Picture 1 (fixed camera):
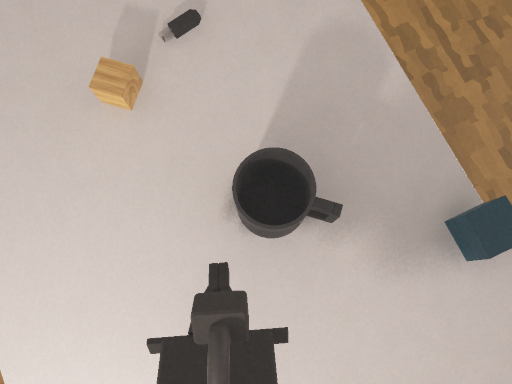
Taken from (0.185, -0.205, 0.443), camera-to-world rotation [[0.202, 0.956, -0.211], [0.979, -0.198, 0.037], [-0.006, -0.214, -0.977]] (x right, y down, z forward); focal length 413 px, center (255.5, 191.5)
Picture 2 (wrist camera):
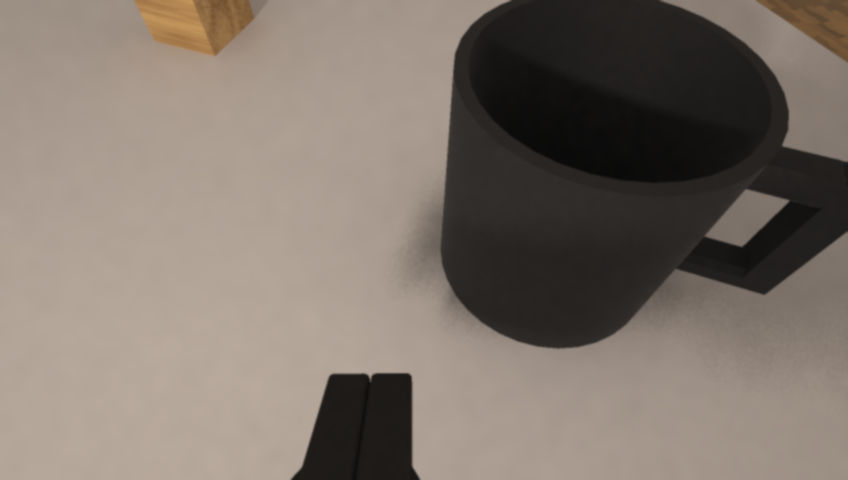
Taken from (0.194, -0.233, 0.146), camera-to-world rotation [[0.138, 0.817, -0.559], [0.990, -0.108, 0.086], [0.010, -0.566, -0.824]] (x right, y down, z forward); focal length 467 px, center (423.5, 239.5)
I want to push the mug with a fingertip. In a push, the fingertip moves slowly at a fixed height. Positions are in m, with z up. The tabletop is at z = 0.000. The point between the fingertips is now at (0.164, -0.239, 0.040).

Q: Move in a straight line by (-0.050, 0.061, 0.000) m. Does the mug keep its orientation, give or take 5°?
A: Yes.

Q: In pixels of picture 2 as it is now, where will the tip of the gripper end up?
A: (568, 202)
